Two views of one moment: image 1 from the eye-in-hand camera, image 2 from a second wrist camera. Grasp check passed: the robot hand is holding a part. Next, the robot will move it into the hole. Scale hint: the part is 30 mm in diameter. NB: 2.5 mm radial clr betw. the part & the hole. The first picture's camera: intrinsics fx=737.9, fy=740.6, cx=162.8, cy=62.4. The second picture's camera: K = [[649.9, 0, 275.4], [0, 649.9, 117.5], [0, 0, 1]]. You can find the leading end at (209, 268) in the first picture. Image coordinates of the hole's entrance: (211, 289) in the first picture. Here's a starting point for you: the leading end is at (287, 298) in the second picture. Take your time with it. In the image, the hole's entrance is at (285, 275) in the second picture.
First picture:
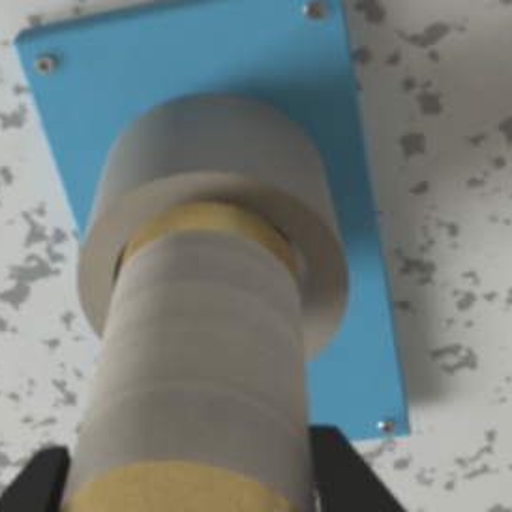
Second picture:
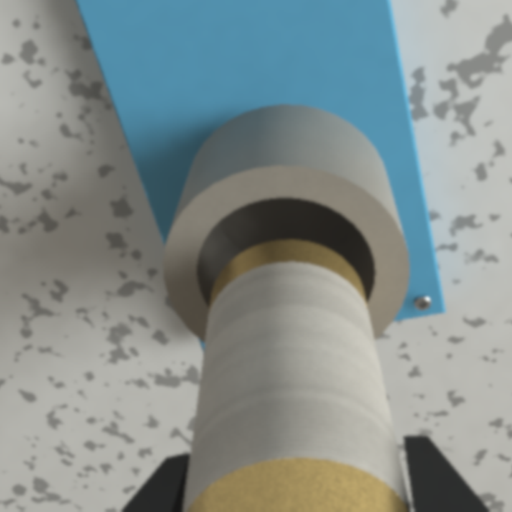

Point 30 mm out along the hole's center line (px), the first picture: (208, 435)
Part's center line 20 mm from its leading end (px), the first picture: (202, 357)
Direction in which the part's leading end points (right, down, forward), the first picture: [0.11, -0.41, 0.91]
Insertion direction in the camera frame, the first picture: [0.07, -0.40, 0.91]
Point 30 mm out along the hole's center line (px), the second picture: (282, 395)
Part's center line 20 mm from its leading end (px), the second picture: (290, 374)
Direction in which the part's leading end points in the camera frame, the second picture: [-0.01, -0.38, 0.93]
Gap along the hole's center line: 1 mm
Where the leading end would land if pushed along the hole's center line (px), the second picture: (287, 296)
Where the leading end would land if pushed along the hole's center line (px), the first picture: (209, 265)
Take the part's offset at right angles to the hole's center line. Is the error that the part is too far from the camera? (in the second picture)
Yes
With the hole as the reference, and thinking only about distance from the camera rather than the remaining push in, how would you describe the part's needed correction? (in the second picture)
Closer to the camera
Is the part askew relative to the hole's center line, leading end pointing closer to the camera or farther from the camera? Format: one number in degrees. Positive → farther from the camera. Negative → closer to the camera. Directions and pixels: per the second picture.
+0.6
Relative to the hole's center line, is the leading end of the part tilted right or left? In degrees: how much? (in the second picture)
2.2° left
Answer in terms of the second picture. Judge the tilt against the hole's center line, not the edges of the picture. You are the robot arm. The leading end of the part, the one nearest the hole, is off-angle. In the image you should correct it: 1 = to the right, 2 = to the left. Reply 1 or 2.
1
